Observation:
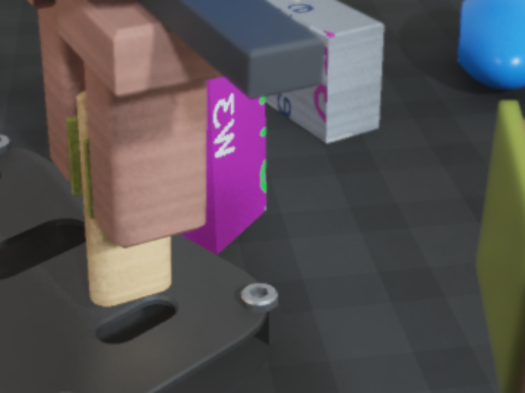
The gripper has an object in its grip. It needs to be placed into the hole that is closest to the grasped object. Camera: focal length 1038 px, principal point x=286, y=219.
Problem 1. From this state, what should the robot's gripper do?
Swing the object's back end 2 degrees left and 3 degrees farther from the camera, pivoting on its bottom. Roll it 16 degrees counterclockwise, as seen from its back end. Shift the object 3.8 mm closer to the camera. Then guide it straight in.

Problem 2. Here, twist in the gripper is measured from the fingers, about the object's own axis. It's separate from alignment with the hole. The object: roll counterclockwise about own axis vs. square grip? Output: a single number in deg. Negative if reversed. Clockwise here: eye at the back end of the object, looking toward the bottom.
0

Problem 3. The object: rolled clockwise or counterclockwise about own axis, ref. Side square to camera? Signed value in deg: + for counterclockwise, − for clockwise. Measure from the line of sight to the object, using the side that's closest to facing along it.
22

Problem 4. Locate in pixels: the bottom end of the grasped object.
x=131, y=288

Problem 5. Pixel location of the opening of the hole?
x=136, y=318

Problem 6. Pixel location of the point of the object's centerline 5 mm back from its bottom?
x=130, y=266

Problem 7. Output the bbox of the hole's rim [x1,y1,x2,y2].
[96, 297, 175, 342]

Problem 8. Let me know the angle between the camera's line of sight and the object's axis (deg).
53

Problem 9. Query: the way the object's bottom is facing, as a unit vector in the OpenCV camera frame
[-0.05, 0.83, 0.55]

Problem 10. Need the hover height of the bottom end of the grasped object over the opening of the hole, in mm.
4.2

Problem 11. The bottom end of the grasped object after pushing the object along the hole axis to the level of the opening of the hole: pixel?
x=132, y=307

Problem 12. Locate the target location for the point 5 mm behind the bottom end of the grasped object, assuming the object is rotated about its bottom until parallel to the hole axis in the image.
x=128, y=265

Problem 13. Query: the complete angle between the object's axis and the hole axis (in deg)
4

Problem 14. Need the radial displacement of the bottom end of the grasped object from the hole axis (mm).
3.8
